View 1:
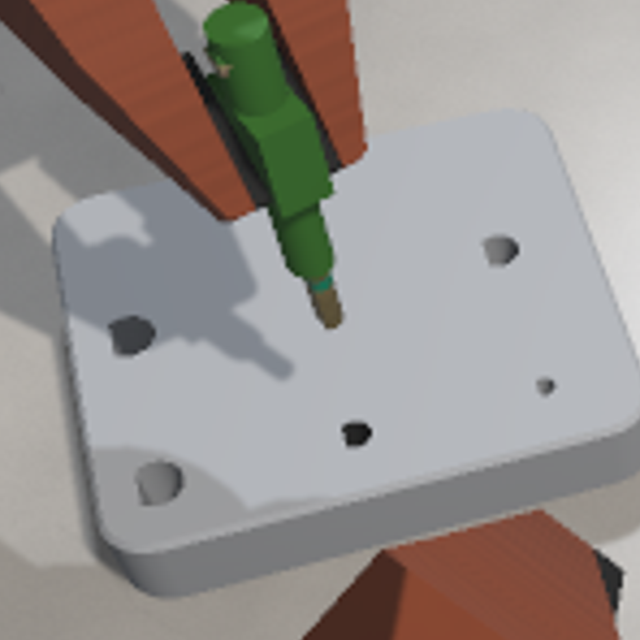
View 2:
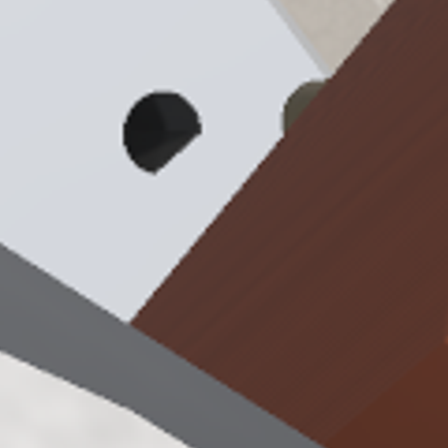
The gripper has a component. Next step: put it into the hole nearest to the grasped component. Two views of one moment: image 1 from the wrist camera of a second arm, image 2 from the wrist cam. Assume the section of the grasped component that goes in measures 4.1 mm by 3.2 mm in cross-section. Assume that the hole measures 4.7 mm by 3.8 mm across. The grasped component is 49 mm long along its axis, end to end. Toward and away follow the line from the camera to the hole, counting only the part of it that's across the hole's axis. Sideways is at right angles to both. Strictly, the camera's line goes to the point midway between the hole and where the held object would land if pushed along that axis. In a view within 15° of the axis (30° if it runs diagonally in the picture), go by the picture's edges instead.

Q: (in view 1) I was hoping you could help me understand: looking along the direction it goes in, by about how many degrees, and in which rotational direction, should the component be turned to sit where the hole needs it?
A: 18° clockwise
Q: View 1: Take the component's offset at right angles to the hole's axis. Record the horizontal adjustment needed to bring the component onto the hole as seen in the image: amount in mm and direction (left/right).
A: 1.5 mm left
